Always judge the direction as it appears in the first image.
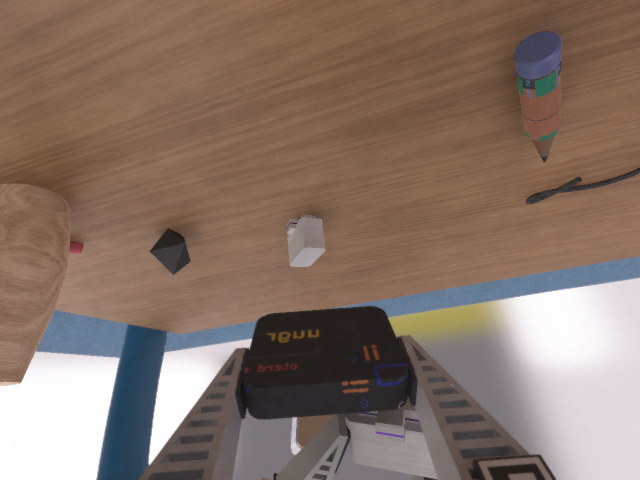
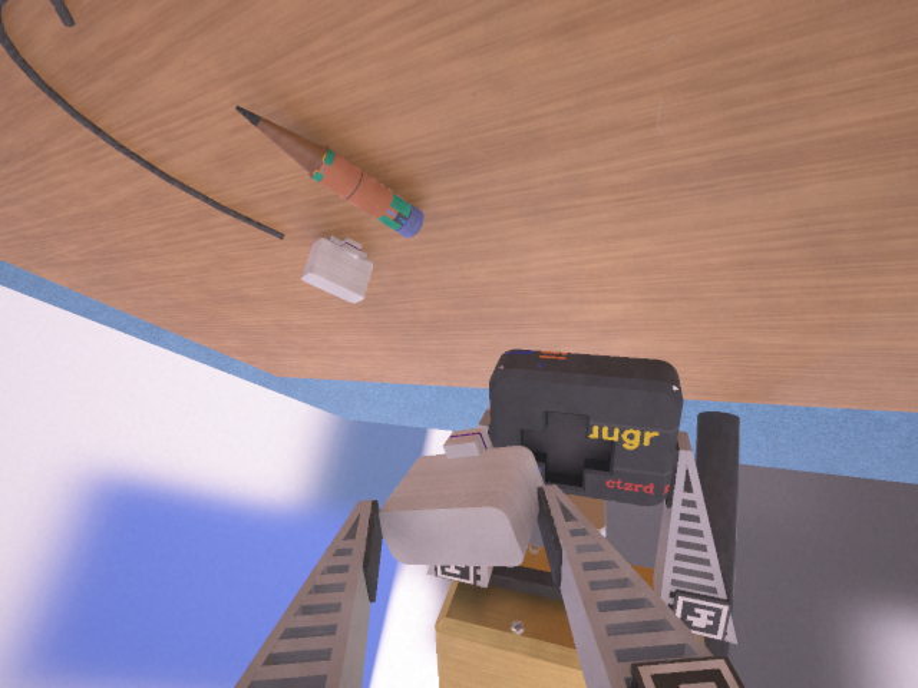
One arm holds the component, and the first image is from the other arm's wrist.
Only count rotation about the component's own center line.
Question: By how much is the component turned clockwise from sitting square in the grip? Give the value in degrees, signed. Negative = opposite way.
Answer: +19
